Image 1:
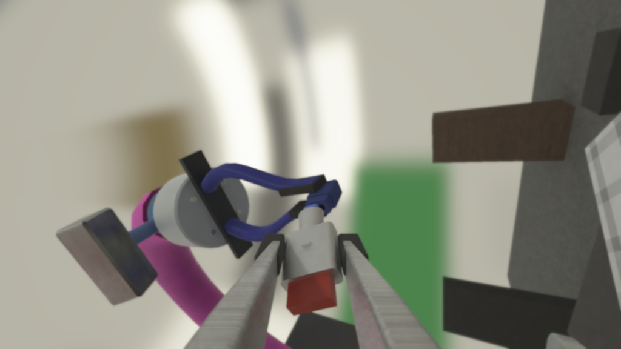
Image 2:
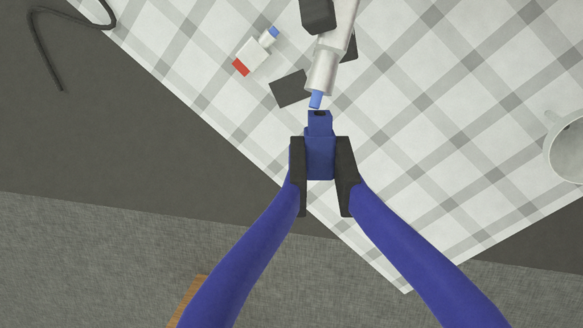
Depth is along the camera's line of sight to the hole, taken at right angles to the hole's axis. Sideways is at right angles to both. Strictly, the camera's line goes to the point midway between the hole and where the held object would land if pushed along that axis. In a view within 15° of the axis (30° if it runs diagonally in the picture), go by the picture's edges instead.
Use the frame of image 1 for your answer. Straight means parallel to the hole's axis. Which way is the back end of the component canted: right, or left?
It's canted right.
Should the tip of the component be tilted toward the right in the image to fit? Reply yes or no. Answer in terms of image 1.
yes
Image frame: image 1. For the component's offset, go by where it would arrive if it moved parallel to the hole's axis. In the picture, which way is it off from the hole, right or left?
left
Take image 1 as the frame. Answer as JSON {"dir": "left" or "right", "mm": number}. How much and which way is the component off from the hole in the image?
{"dir": "left", "mm": 3.3}
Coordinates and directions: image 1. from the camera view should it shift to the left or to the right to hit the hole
to the right
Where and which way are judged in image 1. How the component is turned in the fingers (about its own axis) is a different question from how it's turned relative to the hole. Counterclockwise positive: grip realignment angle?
-23°
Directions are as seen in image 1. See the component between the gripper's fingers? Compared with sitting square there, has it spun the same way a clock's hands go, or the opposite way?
It has spun the opposite way to a clock's hands, by 23°.
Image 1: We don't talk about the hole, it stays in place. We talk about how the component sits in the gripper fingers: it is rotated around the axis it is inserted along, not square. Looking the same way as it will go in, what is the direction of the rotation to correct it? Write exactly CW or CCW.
CW
